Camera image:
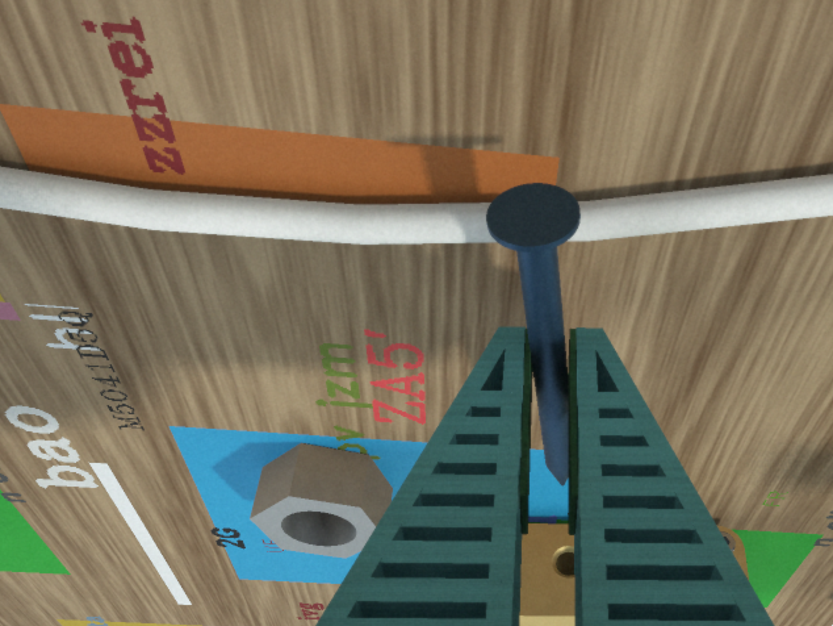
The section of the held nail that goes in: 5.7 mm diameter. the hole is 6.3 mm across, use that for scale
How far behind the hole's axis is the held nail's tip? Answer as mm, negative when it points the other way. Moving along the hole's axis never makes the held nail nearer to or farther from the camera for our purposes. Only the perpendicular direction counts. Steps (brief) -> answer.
Tip at [562, 483], hole at [568, 561]
Gap along the axis ≈ 41.1 mm
Pushed straight in, it lands at [559, 573]
Its miss has a component of 11.9 px toward the viewer
Scale that way ≈ 3.84 px/mm
Offset = 11.9 / 3.84 = 3.1 mm
So: -3.1
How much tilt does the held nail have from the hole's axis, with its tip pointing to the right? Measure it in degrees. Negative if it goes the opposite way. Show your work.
Tip at [562, 483]
50 mm back along its center line: [544, 313]
If it were straight, that would be at [569, 312]
The difference has a component of 25.1 px to the left
At about 6.62 px/mm, that's 25.1 / 6.62 = 3.8 mm
Its rear end leans asin(3.8 / 50) = 4° that way, so its tip points to the right
So: 4
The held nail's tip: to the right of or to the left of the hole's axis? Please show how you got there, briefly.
Tip at [562, 483], hole at [568, 561]
Gap along the axis ≈ 41.1 mm
Pushed straight in, it lands at [559, 573]
Its miss has a component of 9.1 px to the left
Scale that way ≈ 4.17 px/mm
Offset = 9.1 / 4.17 = 2.2 mm
So: left
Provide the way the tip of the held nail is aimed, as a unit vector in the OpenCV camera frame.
[0.06, 0.59, 0.81]
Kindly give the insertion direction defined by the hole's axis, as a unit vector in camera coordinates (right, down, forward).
[-0.02, 0.59, 0.81]
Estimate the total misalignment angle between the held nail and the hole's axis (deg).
4
